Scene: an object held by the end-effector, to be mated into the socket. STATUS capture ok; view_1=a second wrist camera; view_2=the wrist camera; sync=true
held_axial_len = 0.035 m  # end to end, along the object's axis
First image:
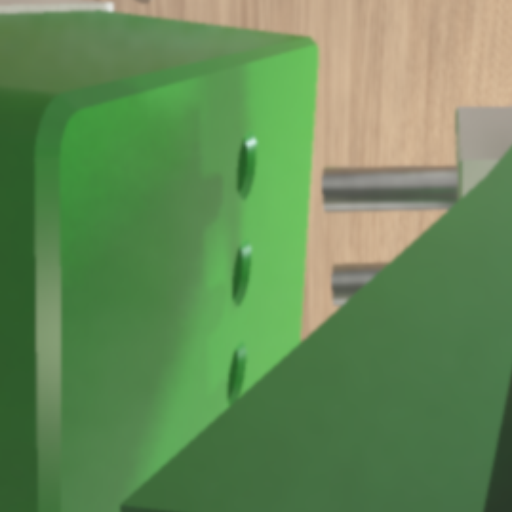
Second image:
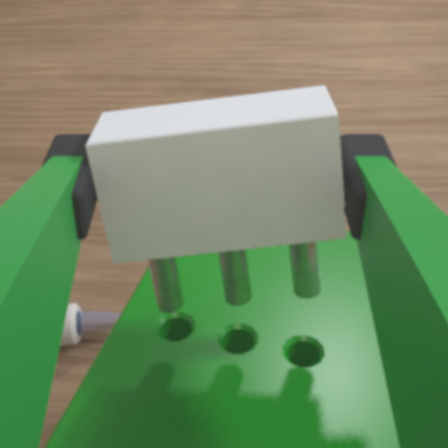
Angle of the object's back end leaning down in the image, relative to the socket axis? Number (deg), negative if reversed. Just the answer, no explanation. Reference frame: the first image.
-8

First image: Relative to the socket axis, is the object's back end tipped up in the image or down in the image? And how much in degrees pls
8 degrees up

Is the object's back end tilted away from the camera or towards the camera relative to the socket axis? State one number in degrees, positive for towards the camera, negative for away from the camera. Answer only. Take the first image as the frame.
-1

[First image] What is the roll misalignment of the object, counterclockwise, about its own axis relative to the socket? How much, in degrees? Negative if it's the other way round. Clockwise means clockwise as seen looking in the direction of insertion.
16
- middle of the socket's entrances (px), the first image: [241, 273]
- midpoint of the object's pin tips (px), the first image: [334, 285]
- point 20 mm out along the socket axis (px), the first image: [425, 291]
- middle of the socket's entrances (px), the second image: [237, 338]
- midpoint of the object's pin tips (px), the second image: [238, 297]
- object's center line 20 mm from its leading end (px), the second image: [223, 197]
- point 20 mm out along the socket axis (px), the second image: [234, 251]
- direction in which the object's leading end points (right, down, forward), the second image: [0.13, 0.92, 0.37]
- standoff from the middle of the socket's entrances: 9.9 mm
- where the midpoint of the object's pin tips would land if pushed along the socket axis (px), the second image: [239, 338]
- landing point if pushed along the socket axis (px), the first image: [241, 276]
